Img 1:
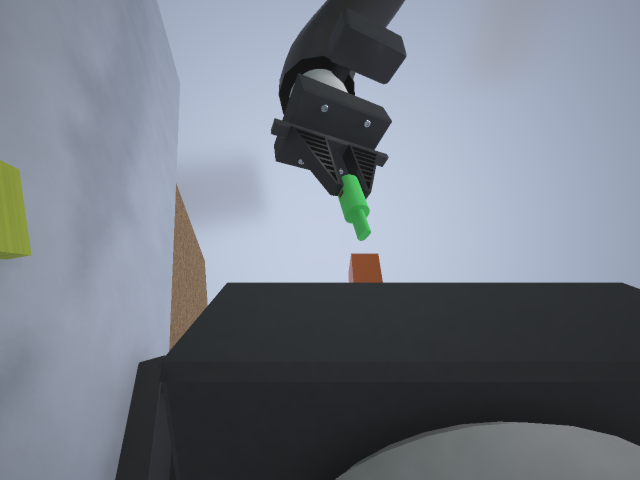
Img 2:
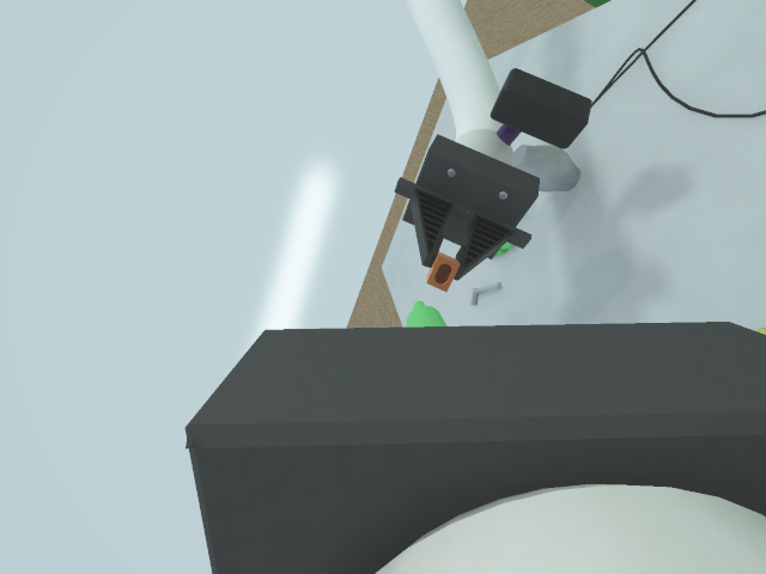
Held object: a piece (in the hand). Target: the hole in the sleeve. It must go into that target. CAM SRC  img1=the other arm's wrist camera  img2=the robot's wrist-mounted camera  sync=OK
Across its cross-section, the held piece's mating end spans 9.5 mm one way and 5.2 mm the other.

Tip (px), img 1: (364, 235)
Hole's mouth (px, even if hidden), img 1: (362, 264)
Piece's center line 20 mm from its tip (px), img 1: (355, 210)
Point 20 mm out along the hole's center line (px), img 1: (358, 229)
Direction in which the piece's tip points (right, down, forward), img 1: [0.17, 0.76, -0.62]
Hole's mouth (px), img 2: (443, 274)
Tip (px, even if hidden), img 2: (419, 310)
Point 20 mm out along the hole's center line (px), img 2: (445, 281)
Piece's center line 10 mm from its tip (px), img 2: (422, 319)
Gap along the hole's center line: 29.2 mm
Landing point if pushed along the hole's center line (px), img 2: (420, 296)
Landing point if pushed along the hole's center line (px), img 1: (370, 282)
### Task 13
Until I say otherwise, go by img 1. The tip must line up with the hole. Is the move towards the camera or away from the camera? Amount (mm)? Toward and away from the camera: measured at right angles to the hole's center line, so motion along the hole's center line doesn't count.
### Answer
16.0 mm towards
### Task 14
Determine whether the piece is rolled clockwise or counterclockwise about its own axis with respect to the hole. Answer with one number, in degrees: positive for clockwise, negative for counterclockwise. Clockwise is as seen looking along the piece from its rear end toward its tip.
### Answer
-27
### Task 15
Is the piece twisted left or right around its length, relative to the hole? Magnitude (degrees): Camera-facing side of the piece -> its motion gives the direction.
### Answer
27° right
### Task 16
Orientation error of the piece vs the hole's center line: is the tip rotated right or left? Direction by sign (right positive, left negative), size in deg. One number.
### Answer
9
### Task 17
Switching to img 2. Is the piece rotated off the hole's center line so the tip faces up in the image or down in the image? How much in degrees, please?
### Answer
4° up
